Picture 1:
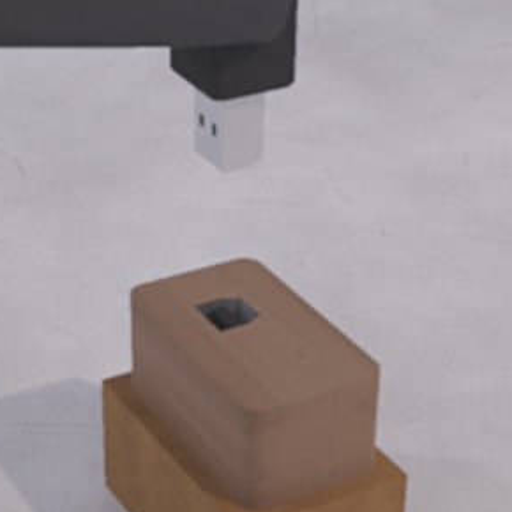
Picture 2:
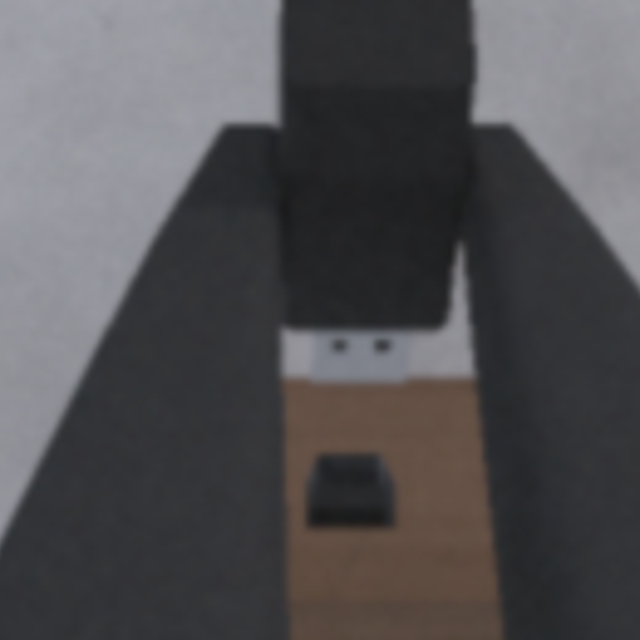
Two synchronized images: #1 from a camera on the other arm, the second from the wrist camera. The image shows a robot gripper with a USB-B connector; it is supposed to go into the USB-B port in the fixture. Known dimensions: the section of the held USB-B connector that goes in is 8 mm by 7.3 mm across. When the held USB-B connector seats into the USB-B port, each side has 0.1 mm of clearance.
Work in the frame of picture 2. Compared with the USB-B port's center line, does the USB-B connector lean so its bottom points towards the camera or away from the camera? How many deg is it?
0 deg
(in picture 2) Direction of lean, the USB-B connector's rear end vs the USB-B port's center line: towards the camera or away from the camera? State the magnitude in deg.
0 deg
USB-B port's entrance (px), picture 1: [228, 312]
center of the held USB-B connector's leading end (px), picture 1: [230, 157]
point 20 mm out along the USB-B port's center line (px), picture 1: [230, 191]
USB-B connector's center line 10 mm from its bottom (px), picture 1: [231, 91]
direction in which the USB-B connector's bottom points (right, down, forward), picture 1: [-0.03, 0.84, 0.55]
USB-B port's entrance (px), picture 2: [350, 491]
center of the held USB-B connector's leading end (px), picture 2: [357, 344]
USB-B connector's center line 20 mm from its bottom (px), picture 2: [365, 209]
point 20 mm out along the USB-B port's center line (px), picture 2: [357, 377]
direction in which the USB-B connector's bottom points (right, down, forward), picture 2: [0.00, 0.67, 0.74]
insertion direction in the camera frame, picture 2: [0.00, 0.67, 0.74]
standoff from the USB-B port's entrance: 25 mm
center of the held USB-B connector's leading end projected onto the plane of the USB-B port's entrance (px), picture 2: [348, 491]
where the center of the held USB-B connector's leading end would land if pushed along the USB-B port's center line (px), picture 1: [228, 312]
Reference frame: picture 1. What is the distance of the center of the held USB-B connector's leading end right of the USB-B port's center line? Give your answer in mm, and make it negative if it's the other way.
0
